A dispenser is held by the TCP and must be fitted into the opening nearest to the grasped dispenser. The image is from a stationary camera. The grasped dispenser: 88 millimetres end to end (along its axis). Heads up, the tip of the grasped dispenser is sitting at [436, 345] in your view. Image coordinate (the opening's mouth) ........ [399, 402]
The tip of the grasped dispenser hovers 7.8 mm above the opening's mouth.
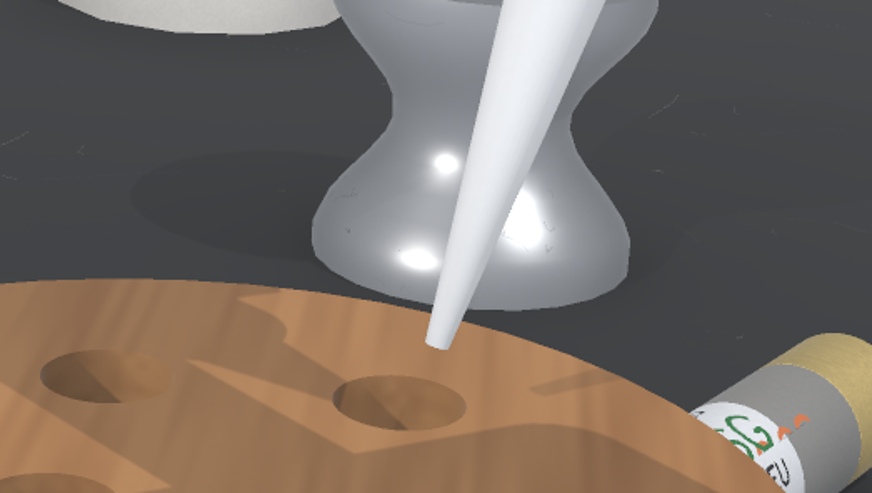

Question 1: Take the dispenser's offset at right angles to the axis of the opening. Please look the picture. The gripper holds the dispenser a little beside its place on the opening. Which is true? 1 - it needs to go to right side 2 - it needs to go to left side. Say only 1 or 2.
2
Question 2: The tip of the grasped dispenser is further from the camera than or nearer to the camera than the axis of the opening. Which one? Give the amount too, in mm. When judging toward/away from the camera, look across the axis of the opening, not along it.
3.4 mm nearer
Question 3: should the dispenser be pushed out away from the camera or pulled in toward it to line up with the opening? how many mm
pushed out away from the camera, 3.4 mm
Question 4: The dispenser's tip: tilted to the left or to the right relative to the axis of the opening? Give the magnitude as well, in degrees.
14° left
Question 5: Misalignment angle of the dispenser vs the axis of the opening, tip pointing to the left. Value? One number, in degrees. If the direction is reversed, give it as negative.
14
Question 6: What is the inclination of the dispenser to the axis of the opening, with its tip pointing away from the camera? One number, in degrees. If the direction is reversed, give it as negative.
-11
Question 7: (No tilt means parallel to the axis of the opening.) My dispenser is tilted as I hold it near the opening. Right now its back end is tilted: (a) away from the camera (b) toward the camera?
a
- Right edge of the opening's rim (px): [466, 407]
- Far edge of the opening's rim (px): [402, 375]
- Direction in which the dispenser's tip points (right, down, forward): [-0.31, 0.94, 0.15]
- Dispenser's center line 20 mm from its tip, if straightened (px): [453, 148]
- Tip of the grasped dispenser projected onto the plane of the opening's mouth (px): [430, 419]
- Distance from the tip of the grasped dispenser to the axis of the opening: 4.7 mm
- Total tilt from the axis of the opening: 17°
